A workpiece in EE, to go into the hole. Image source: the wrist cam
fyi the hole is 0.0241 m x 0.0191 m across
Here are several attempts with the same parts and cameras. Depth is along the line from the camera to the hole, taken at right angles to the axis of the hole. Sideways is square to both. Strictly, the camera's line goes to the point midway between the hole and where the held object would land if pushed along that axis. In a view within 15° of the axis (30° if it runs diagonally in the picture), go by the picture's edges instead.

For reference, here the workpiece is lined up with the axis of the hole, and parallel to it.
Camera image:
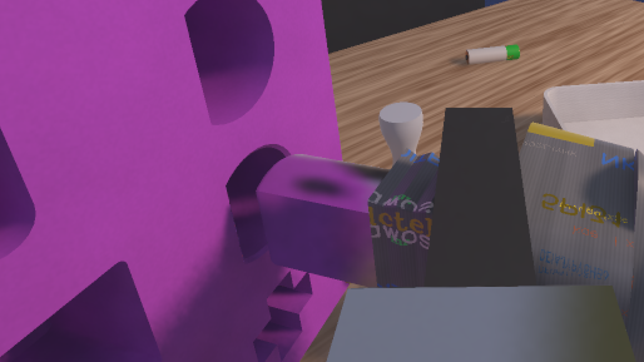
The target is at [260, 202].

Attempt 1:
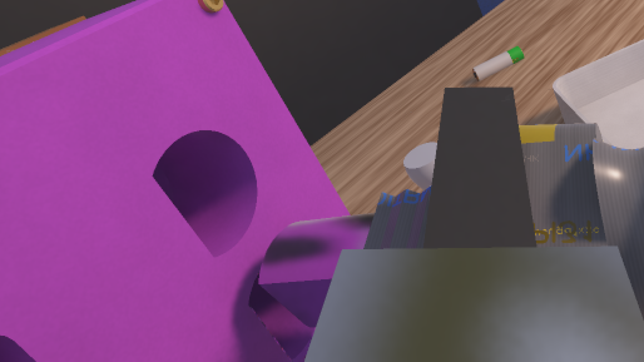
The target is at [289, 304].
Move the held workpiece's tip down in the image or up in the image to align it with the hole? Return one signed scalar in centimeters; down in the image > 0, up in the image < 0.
0.57
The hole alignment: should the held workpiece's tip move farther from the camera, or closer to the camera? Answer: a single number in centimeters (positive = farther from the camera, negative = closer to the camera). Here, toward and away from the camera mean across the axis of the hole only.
0.78
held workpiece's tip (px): [295, 276]
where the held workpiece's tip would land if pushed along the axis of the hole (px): [266, 280]

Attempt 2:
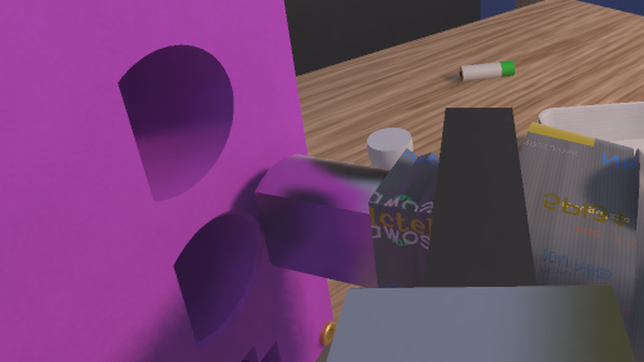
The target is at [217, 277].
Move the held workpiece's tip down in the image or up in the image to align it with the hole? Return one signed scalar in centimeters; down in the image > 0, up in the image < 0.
1.53
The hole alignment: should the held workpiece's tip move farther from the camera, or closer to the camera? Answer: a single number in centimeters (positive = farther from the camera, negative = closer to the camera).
-0.52
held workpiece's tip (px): [281, 208]
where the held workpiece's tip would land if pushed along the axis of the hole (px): [262, 204]

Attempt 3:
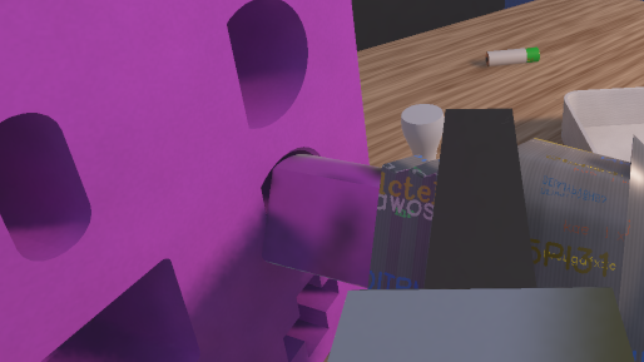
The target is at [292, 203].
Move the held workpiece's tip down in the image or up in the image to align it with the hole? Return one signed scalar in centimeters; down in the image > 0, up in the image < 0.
-0.08
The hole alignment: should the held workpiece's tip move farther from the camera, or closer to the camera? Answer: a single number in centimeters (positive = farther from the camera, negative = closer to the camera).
0.27
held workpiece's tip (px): [287, 206]
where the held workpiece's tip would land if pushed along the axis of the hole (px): [284, 205]

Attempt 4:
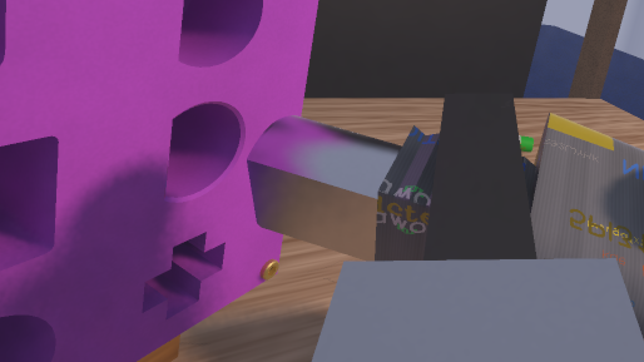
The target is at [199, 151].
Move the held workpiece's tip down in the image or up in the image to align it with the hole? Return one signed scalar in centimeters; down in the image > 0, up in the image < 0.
0.36
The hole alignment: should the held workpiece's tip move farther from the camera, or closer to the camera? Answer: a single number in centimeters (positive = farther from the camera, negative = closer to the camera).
1.16
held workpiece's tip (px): [271, 169]
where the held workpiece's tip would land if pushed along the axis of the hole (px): [175, 119]

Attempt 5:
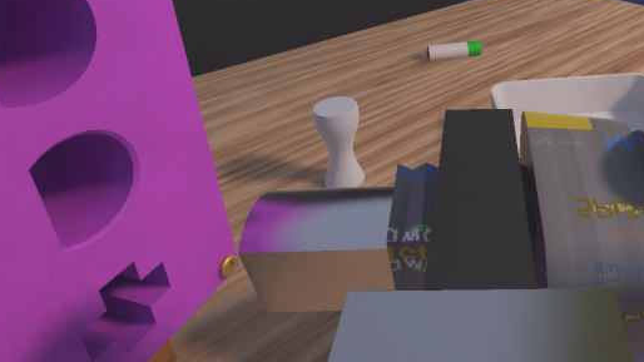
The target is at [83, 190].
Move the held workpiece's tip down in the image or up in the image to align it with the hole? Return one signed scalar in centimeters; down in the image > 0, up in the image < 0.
-0.37
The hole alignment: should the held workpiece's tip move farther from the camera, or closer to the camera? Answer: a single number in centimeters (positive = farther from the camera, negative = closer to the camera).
-0.35
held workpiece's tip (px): [263, 252]
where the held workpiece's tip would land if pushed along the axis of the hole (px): [88, 210]

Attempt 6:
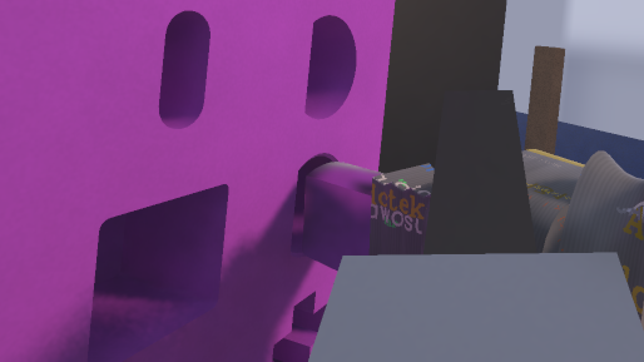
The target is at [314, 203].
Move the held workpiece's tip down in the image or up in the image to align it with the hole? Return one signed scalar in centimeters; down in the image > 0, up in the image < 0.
-0.03
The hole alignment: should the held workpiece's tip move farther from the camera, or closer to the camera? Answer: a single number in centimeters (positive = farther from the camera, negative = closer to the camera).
0.00
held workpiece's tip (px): [326, 207]
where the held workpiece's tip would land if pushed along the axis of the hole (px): [314, 204]

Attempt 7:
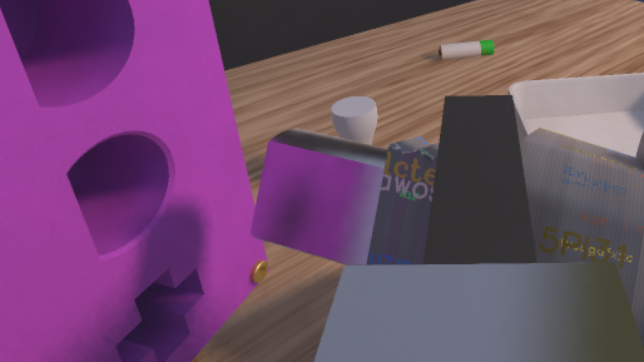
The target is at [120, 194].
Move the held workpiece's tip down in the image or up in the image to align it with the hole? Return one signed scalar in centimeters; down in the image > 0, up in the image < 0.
0.86
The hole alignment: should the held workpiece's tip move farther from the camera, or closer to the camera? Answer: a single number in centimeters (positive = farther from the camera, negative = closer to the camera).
-0.98
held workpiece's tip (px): [278, 181]
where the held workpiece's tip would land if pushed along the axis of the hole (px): [174, 161]
